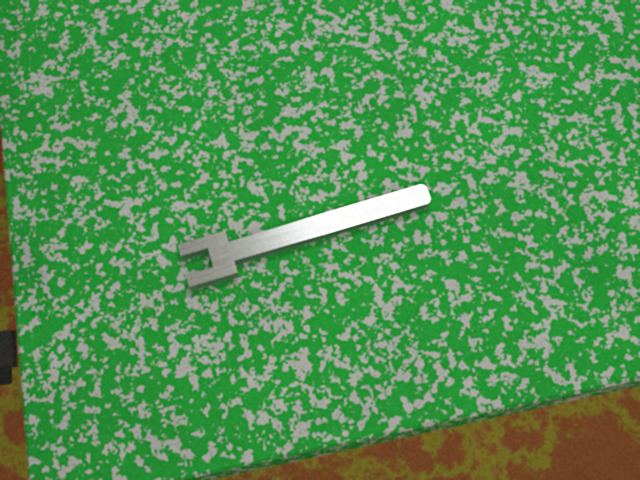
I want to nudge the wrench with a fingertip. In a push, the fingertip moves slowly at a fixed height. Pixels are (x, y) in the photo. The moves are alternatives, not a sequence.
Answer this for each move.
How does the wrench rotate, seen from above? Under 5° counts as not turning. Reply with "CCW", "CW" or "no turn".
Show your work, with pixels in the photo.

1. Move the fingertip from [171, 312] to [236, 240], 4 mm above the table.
Center of mass: [296, 234]
Looking along the push, its line passes 32 mm left of the center of mass.
Pushing on the left turns it clockwise.
Answer: CW

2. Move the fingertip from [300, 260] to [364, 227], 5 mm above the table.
Center of mass: [296, 234]
Looking along the push, its line passes 19 mm right of the center of mass.
The fingertip meets that side 79° from head-on, so it slides along it, and the force ends up near the center of mass.
Answer: no turn
